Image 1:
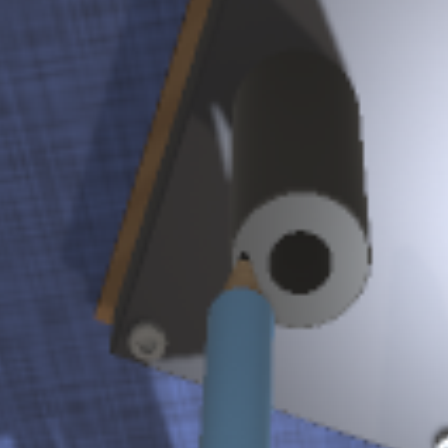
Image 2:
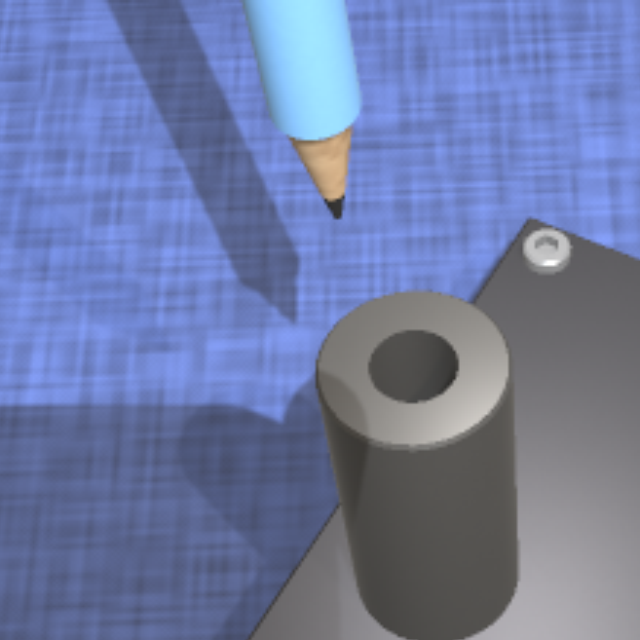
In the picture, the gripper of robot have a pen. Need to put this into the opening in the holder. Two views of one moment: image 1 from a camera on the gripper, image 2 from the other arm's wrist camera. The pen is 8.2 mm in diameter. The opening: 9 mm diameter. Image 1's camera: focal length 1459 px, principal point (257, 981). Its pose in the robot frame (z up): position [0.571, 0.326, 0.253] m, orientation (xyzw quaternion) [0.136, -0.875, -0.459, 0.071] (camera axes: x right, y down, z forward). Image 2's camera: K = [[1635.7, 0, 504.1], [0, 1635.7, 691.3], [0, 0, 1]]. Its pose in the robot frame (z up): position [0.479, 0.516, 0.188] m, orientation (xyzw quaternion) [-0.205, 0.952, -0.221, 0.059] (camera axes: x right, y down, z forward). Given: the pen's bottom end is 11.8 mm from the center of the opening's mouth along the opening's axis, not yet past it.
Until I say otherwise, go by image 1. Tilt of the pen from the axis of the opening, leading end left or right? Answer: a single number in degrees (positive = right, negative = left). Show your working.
Leading end at (244, 253)
30 mm back along its center line: (237, 399)
If it were straight, that would be at (242, 393)
The difference has a component of 6.0 px left
At about 8.5 px/mm, that's 6.0 / 8.5 = 0.7 mm
Its back end leans asin(0.7 / 30) = 1° that way, so its leading end points right
So: 1
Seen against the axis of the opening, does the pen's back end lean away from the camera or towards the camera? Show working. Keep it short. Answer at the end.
If it were straight, the pen would be seen about 29° from end-on
It's seen about 31° from end-on
Its back end leans 31 - 29 = 2° away from the camera, so its leading end points towards the camera
So: away
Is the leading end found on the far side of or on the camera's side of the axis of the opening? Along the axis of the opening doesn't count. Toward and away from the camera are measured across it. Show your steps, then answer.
Image 1: leading end at (244, 253), opening at (300, 263)
Image 2: leading end at (337, 215), opening at (413, 366)
Let g be the gap along the axis, d the offset away from image 1's camera, and s the offset to the right in image 1
s ≈ -7.4 mm
In image 1 it looks -1.4 mm out along the axis: 0.49 g + 0.87 d + 0.03 s = -1.4
In image 2 it looks 14.7 mm out along the axis: 0.61 g - 0.77 d - 0.17 s = 14.7
Solving: g = 11.9 mm, d = -8.0 mm
So: camera's side
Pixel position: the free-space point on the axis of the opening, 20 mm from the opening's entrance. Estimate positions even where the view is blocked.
(302, 347)
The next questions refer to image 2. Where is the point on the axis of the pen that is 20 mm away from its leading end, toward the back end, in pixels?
(304, 52)
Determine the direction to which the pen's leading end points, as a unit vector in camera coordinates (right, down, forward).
[0.05, 0.42, 0.91]
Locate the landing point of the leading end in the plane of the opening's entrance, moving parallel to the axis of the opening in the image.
(350, 297)
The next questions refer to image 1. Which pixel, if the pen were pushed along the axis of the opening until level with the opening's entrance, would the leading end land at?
(244, 205)
